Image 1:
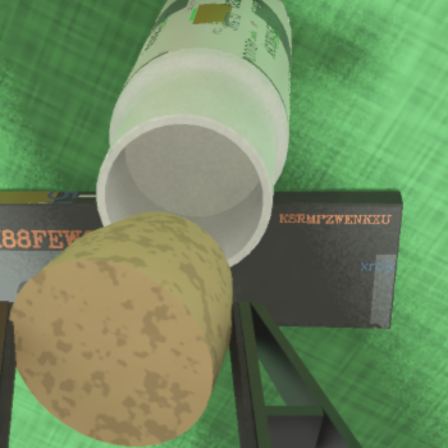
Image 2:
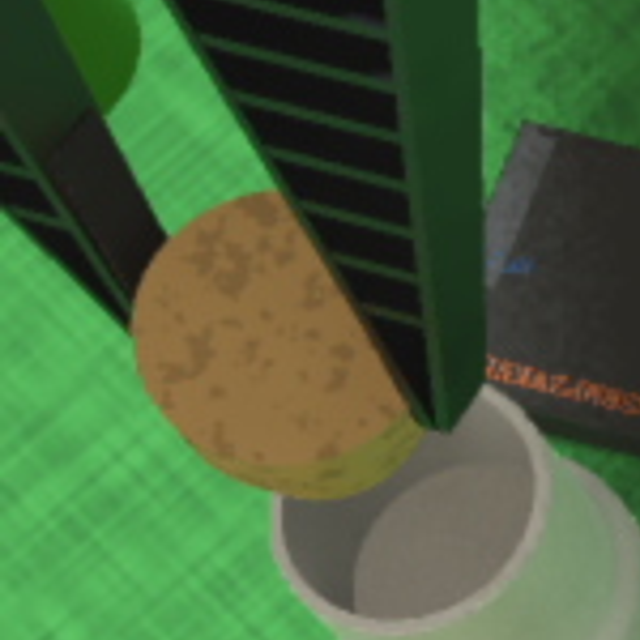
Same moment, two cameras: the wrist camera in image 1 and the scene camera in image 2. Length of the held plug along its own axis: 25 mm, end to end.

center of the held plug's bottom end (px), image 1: (164, 277)
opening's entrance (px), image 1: (182, 201)
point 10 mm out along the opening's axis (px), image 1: (177, 224)
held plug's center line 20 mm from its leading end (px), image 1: (118, 341)
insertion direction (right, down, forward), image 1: [0.16, -0.55, 0.82]
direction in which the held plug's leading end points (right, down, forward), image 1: [0.36, -0.52, 0.77]
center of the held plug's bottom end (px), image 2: (321, 402)
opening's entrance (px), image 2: (408, 500)
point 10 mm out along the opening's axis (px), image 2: (379, 467)
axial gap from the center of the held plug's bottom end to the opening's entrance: 28.9 mm
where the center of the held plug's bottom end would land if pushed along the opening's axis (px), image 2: (408, 500)
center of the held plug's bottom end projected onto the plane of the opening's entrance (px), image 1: (182, 201)
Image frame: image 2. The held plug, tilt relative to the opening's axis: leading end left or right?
left
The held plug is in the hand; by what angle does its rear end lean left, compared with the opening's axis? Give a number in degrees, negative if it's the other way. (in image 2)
-11
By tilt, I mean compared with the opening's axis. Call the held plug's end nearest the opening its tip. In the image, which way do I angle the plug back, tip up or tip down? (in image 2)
Tip down
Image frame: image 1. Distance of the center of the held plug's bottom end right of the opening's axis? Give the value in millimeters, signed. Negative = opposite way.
0.0
